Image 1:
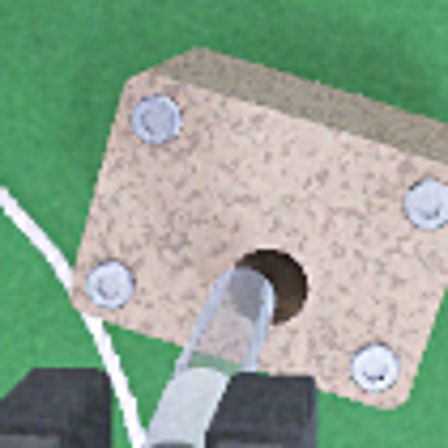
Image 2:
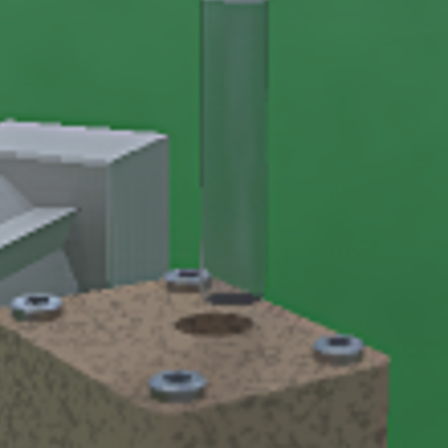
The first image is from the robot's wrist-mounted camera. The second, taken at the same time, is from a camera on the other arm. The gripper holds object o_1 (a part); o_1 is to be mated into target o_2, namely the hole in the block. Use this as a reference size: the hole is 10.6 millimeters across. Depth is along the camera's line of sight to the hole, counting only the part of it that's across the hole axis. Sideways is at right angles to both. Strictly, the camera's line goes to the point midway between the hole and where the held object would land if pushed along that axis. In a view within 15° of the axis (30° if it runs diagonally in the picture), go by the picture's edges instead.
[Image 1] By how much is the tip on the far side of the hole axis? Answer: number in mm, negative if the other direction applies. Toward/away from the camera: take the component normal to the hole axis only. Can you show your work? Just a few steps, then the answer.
Image 1: tip at [242, 297], hole at [268, 287]
Image 2: tip at [233, 299], hole at [214, 324]
Let g be the gap along the axis, d the offset away from image 1's camera, and s the offset to the right in image 1
s ≈ -2.3 mm
In image 1 it looks 2.7 mm out along the axis: 0.27 g + 0.96 d + 0.02 s = 2.7
In image 2 it looks 3.3 mm out along the axis: 0.95 g + 0.11 d + 0.29 s = 3.3
Solving: g = 4.0 mm, d = 1.7 mm
Final answer: 1.7
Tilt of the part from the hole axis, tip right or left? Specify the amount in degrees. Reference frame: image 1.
Left, 3 deg
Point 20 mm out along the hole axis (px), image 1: [247, 326]
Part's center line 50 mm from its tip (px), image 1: [189, 444]
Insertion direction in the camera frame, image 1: [0.04, -0.33, 0.94]
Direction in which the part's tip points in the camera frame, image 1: [0.00, -0.37, 0.93]
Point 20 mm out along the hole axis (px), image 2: [214, 179]
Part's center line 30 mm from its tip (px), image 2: [234, 74]
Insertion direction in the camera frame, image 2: [-0.04, 0.98, 0.21]
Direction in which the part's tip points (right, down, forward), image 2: [-0.03, 0.99, 0.16]
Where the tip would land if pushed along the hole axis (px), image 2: [232, 327]
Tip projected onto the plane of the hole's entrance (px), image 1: [247, 290]
